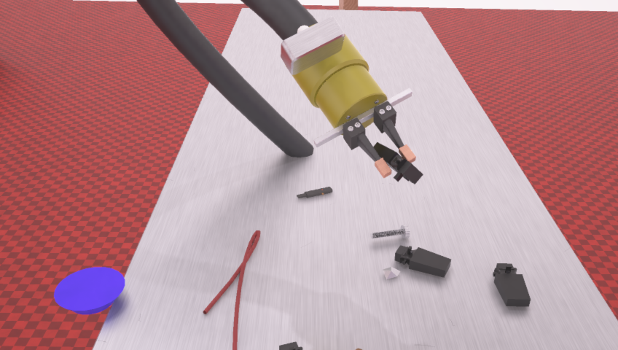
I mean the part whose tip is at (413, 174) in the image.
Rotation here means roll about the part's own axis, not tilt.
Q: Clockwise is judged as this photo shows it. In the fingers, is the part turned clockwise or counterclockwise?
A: Counterclockwise
